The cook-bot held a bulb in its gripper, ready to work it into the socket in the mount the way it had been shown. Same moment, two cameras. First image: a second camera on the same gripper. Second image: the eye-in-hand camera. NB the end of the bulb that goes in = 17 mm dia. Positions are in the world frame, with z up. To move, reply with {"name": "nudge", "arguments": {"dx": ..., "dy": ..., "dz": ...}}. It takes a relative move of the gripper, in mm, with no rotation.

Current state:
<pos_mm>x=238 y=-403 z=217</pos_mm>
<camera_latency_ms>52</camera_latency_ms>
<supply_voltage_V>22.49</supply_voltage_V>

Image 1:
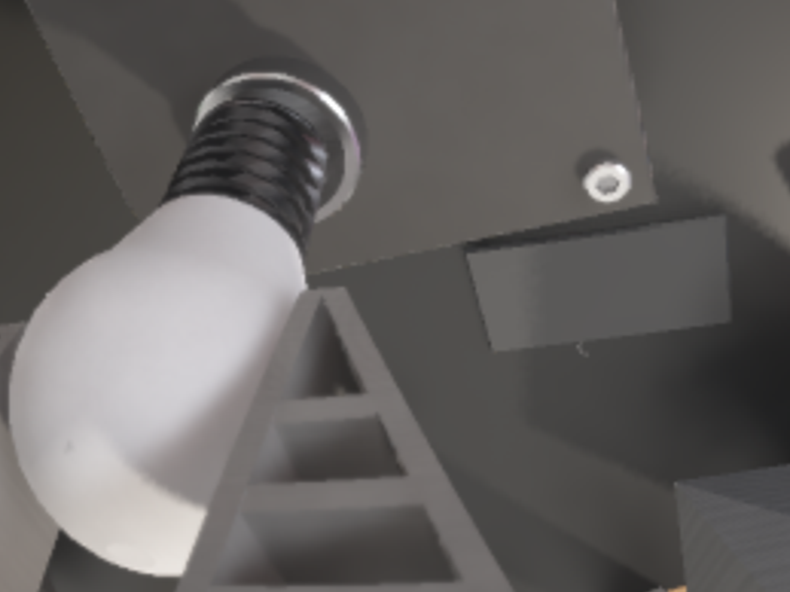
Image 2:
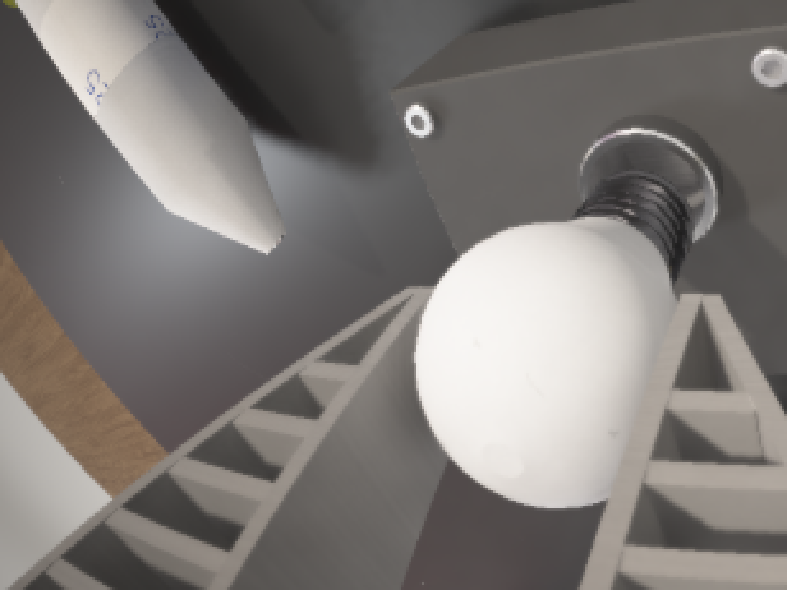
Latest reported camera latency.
52 ms

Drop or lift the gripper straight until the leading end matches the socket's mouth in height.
{"name": "nudge", "arguments": {"dx": 0, "dy": 0, "dz": -3}}
